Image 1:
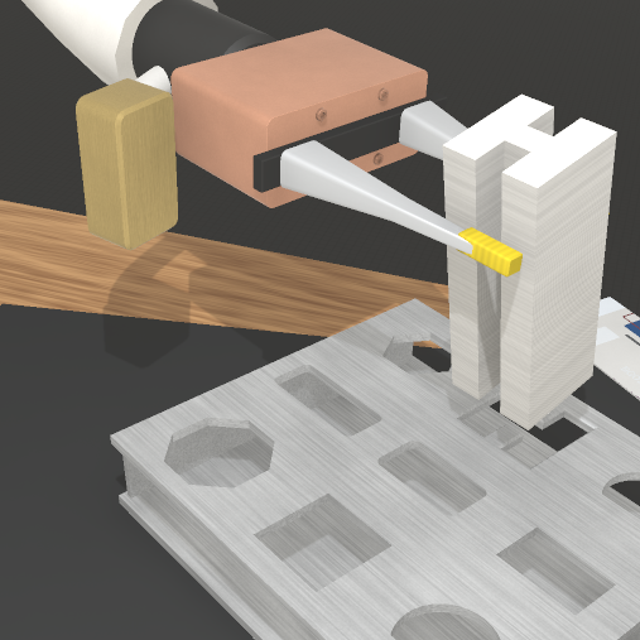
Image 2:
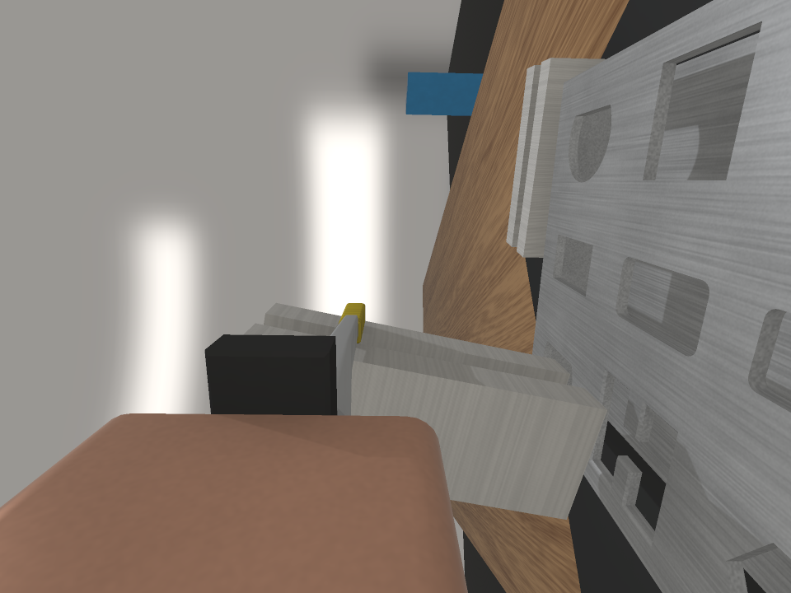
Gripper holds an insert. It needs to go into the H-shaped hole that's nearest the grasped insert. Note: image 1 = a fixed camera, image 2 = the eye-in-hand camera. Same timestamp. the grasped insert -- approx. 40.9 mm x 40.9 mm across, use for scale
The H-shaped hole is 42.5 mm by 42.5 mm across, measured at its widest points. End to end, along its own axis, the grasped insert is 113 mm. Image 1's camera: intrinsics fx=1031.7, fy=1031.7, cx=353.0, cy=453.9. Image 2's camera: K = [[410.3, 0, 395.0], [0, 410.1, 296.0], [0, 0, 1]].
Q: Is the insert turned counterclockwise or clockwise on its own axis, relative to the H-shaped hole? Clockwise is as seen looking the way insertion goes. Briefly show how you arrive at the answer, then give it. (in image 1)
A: Across its tip, its midline runs from [484, 358] to [561, 402]
Matched to the H-shaped hole, that would run from [486, 357] to [559, 403]
So it's rolled about 2° counterclockwise
=> Counterclockwise
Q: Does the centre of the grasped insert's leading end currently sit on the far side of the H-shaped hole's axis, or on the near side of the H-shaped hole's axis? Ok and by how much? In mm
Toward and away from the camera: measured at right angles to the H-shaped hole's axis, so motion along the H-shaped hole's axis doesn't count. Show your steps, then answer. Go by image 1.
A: Image 1: tip at [522, 379], H-shaped hole at [525, 422]
Image 2: tip at [559, 431], H-shaped hole at [625, 448]
Let g be the gap along the axis, d the offset away from image 1's camera, and s the offset to the right in image 1
s ≈ -4.8 mm
In image 1 it looks 17.0 mm out along the axis: 0.79 g + 0.61 d = 17.0
In image 2 it looks -6.0 mm across the axis (down is positive): 1.0 d - 0.02 s = -6.0
Solving: g = 26.2 mm, d = -6.1 mm
=> 6.1 mm to the near side
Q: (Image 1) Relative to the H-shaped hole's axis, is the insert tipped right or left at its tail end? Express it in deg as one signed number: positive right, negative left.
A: -6
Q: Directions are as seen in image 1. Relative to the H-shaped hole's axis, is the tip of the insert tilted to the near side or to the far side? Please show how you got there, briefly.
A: Tip at [522, 379]
50 mm back along its center line: [524, 285]
If it were straight, that would be at [542, 274]
The difference has a component of 11.0 px to the near side
At about 1.33 px/mm, that's 11.0 / 1.33 = 8.3 mm
Its tail end leans asin(8.3 / 50) = 10° that way, so its tip points to the far side
=> Far side
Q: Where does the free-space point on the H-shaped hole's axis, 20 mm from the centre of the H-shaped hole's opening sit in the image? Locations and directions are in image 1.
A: [532, 385]
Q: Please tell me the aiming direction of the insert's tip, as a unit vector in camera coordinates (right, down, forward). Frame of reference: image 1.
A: [0.10, 0.66, 0.74]
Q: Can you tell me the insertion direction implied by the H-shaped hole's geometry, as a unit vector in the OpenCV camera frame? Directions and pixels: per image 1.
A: [-0.05, 0.76, 0.65]
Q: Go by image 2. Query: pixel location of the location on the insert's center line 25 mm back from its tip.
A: [494, 419]
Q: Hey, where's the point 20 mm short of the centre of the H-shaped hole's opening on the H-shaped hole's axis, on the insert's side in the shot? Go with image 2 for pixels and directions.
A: [572, 448]
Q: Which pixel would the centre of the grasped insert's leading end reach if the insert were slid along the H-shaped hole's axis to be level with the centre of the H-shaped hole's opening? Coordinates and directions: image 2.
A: [629, 431]
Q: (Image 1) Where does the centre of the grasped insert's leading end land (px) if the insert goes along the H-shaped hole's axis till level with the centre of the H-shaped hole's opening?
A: [512, 428]
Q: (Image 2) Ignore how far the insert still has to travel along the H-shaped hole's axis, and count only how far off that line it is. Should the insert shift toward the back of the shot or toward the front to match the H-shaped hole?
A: Toward the back
